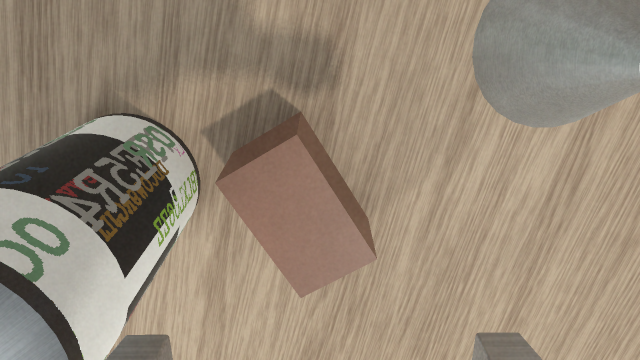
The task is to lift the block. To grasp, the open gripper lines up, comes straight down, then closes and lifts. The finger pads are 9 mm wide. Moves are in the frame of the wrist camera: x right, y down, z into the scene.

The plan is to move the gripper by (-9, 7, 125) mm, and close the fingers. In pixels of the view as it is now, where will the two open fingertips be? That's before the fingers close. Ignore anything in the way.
(236, 268) and (368, 267)

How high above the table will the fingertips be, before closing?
14 mm

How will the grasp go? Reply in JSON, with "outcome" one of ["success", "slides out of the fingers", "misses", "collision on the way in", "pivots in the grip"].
{"outcome": "slides out of the fingers"}
